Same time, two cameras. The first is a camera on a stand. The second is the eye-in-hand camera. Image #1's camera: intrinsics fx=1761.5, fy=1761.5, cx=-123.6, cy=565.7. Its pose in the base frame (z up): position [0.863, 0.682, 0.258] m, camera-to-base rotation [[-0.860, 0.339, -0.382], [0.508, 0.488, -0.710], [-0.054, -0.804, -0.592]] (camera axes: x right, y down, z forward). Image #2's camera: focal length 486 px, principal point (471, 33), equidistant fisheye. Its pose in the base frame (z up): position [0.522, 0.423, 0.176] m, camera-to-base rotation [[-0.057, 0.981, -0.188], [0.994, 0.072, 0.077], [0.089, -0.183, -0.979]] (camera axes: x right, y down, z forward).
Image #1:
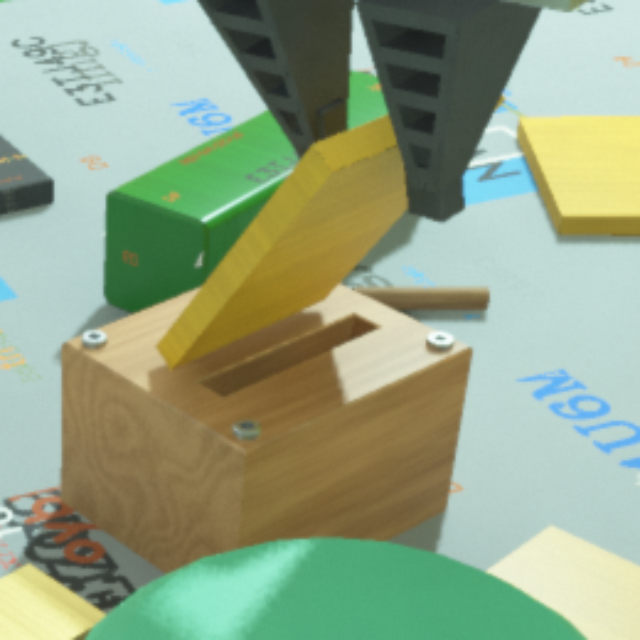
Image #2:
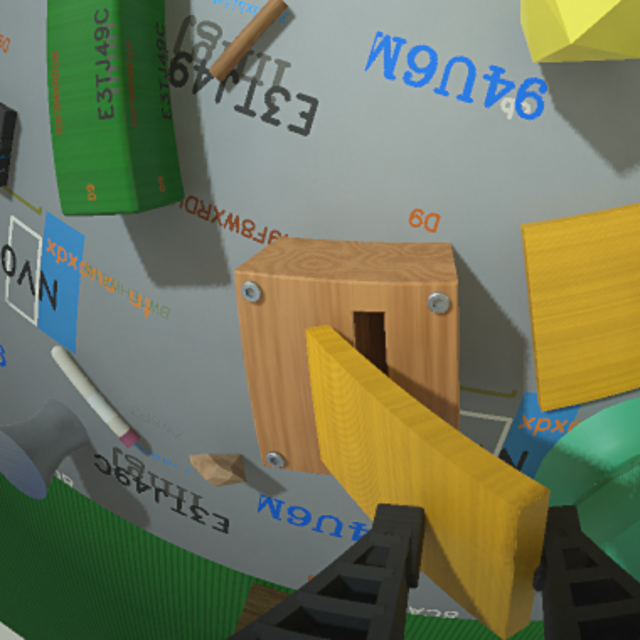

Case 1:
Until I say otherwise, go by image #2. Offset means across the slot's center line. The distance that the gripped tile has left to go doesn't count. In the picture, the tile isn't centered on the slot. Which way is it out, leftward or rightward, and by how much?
Leftward, 12.9 mm

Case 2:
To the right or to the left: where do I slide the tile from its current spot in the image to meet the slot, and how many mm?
To the right, 12.9 mm

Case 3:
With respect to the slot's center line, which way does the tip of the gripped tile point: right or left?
left

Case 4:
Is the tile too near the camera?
No

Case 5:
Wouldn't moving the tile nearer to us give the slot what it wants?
Yes
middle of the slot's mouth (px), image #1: (290, 353)
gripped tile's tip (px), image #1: (241, 323)
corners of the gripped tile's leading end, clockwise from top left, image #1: (154, 347), (308, 278), (323, 300), (170, 370)
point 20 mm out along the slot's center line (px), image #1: (298, 277)
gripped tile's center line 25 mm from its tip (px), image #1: (287, 268)
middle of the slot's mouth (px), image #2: (373, 388)
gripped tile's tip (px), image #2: (323, 397)
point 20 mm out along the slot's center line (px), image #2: (366, 425)
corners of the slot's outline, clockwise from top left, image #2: (353, 312), (384, 313), (393, 453), (364, 451)
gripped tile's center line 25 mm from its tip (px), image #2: (365, 443)
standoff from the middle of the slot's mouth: 2.9 mm
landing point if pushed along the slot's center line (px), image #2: (325, 392)
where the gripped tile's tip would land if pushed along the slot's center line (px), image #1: (240, 334)
